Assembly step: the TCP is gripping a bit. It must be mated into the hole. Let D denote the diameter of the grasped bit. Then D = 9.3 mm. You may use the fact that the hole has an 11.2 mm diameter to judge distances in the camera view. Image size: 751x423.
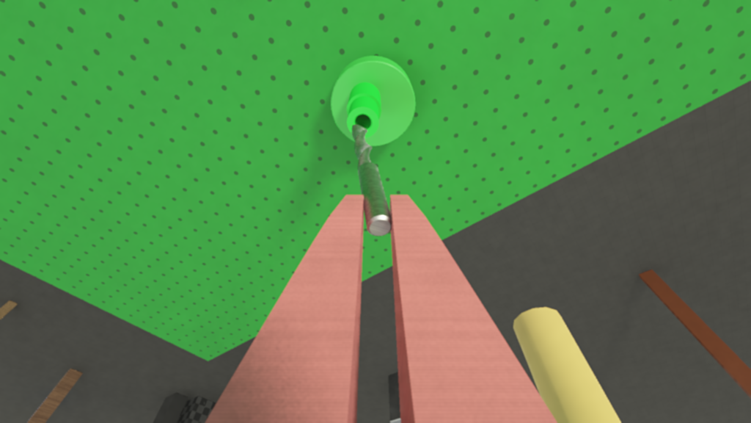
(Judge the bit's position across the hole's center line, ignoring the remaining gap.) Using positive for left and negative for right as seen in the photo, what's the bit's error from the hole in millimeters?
+2 mm
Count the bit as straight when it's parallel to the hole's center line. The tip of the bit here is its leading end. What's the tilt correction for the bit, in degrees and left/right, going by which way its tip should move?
7° right
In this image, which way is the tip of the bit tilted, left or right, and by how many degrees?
Left, 7 degrees
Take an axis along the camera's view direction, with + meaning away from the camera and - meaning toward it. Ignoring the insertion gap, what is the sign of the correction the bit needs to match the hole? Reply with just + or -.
+
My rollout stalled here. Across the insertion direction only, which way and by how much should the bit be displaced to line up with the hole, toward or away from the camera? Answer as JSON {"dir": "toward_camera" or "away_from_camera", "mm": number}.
{"dir": "away_from_camera", "mm": 6}
